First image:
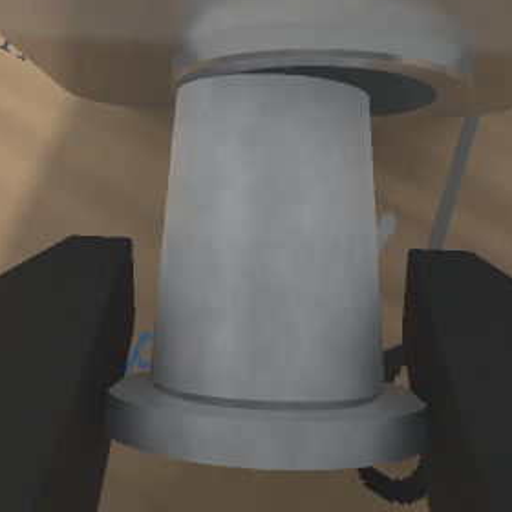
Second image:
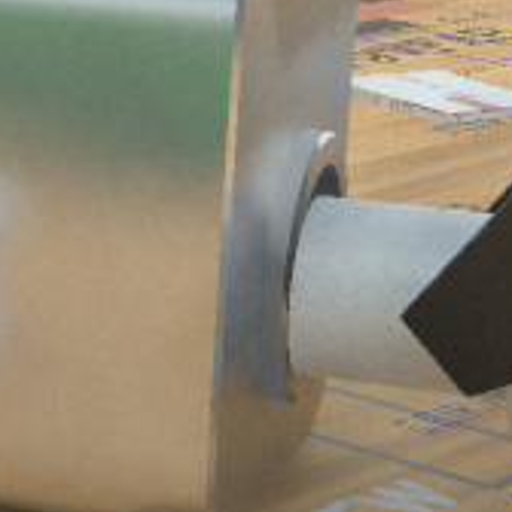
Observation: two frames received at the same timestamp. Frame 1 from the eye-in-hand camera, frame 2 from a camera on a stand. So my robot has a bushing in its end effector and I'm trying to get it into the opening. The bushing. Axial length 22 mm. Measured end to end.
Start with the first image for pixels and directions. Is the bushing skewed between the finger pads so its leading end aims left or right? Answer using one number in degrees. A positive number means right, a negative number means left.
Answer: 0
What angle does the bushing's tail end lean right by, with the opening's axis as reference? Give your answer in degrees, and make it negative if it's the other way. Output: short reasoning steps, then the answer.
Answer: Leading end at (272, 97)
20 mm back along its center line: (266, 389)
If it were straight, that would be at (266, 389)
The difference has a component of 0.0 px left
At about 14.02 px/mm, that's 0.0 / 14.02 = 0.0 mm
Its tail end leans asin(0.0 / 20) = 0° that way
Answer: 0
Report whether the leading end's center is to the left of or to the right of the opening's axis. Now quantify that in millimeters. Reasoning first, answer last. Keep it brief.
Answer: Leading end at (272, 97), opening at (319, 96)
Gap along the axis ≈ 0.2 mm
Pushed straight in, it lands at (272, 96)
Its miss has a component of 46.8 px left
Scale that way ≈ 11.46 px/mm
Offset = 46.8 / 11.46 = 4.1 mm
Answer: 4.1 mm left
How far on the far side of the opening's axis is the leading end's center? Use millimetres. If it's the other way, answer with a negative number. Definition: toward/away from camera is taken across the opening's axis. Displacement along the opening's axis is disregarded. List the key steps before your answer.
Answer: The first image: leading end at (272, 97), opening at (319, 96)
The second image: leading end at (309, 285), opening at (317, 268)
Let g be the gap along the axis, d the offset away from the first image's camera, and s the offset to the right in the first image
s ≈ -4.1 mm
In the first image it looks 0.2 mm out along the axis: 0.98 g + 0.21 d + 0.01 s = 0.2
In the second image it looks 1.6 mm across the axis (down is positive): 0.96 d - 0.29 s = 1.6
Solving: g = 0.2 mm, d = 0.4 mm
Answer: 0.4
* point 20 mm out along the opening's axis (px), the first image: (323, 390)
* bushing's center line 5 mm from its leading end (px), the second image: (363, 291)
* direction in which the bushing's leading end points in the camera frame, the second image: [-0.92, -0.13, 0.37]
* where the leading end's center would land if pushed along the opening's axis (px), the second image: (307, 285)
